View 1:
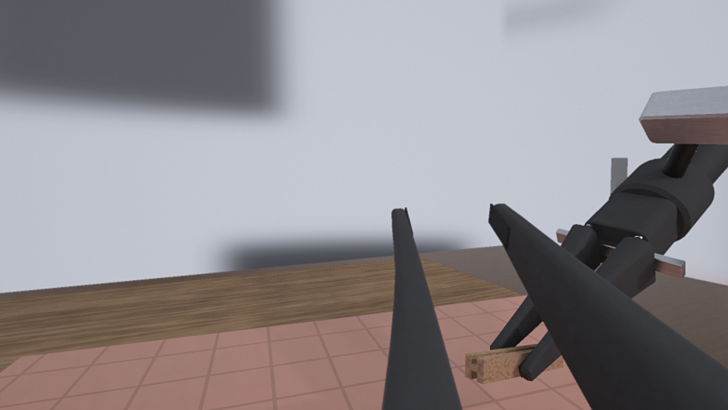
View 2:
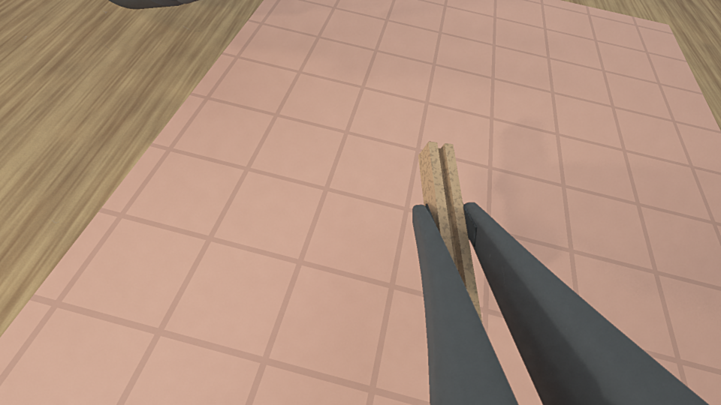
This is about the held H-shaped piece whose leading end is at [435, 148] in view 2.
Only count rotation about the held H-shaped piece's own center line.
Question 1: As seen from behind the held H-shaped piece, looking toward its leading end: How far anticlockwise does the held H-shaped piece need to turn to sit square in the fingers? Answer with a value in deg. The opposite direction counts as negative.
15
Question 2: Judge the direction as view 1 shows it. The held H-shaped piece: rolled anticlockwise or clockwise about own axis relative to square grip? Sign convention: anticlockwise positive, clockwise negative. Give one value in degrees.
15
